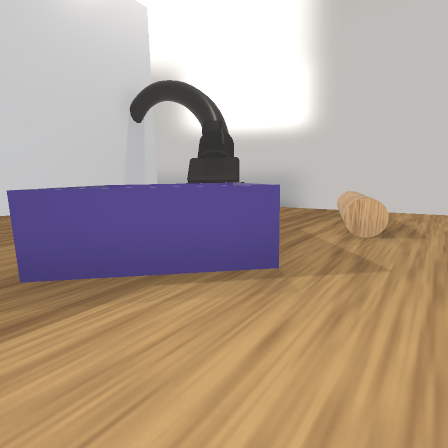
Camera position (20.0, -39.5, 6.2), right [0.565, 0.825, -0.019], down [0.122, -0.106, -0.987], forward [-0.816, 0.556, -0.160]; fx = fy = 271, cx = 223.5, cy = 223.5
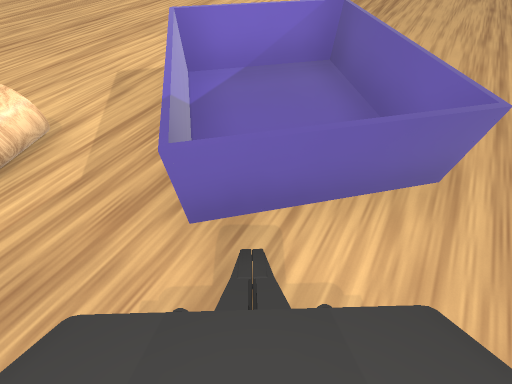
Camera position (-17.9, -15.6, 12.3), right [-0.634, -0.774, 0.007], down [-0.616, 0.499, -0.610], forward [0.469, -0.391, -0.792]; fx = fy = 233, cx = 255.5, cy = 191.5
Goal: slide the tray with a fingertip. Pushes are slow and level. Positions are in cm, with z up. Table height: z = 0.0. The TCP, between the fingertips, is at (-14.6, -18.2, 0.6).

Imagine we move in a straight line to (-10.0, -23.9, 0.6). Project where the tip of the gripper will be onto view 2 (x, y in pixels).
(274, 164)

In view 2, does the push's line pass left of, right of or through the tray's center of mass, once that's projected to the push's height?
Through it

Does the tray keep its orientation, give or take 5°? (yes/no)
yes

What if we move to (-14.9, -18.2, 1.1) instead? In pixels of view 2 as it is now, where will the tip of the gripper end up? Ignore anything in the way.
(255, 266)

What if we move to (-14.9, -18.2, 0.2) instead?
(255, 273)

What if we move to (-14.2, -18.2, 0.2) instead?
(247, 263)
